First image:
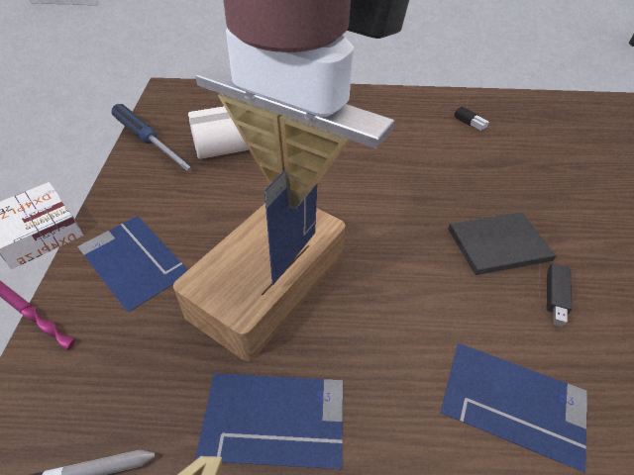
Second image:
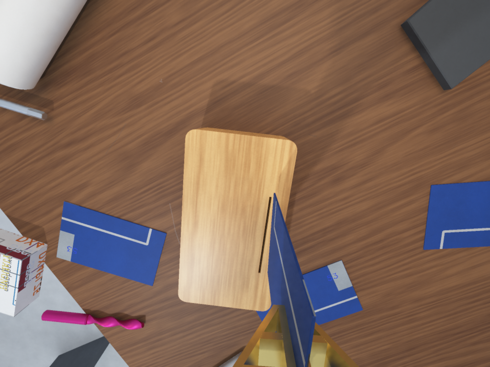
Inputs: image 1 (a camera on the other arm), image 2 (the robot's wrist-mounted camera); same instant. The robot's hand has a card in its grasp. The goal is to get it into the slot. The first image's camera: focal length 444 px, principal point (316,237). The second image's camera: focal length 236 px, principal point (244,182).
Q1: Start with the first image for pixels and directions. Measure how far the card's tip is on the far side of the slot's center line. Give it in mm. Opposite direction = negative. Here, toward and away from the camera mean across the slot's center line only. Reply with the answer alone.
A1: 3.0
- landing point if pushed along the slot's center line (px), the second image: (270,228)
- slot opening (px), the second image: (264,236)
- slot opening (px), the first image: (286,268)
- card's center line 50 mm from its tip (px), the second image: (282,296)
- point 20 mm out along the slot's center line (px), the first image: (285,250)

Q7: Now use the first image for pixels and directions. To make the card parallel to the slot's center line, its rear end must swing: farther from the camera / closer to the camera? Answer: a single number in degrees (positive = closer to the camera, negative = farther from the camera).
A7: -2.1

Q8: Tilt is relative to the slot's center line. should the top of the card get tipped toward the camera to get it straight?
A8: no
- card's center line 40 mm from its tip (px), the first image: (294,218)
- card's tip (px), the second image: (271,234)
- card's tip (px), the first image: (294,257)

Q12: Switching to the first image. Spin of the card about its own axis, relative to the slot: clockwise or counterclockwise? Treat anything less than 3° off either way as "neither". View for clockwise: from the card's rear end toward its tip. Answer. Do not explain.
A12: counterclockwise
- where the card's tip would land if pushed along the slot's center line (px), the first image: (294,265)

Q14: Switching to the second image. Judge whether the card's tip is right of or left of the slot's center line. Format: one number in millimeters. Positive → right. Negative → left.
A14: 4.1

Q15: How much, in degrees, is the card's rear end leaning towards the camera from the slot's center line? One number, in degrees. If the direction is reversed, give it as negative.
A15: -1.9
